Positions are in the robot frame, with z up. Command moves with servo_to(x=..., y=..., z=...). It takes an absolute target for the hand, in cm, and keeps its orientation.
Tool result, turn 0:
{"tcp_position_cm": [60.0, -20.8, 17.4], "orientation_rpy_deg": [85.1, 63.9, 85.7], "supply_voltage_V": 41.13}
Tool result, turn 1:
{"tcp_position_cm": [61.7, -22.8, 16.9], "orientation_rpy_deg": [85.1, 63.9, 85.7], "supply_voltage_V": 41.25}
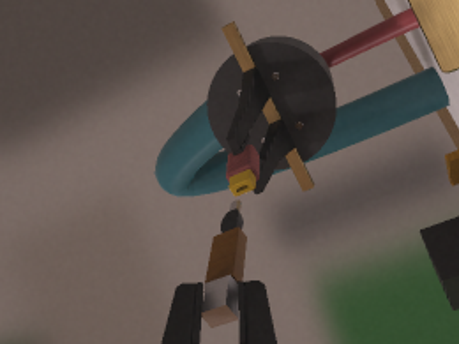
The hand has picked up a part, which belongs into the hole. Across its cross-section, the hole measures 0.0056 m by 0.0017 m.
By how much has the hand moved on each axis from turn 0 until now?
[1.7, -2.0, -0.5]
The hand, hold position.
servo_to(x=61.7, y=-22.8, z=16.9)
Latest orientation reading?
[85.1, 63.9, 85.7]
